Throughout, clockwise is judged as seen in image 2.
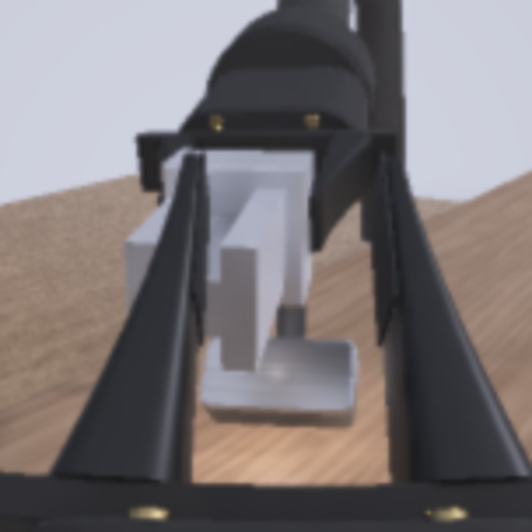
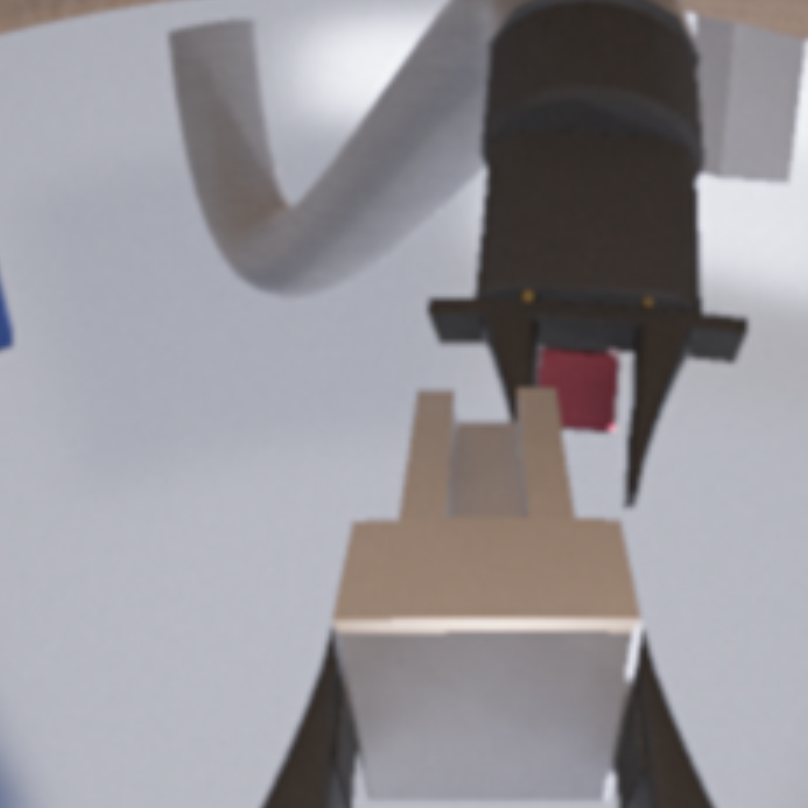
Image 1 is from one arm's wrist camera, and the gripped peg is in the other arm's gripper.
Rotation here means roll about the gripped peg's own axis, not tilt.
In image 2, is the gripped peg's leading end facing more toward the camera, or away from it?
Away
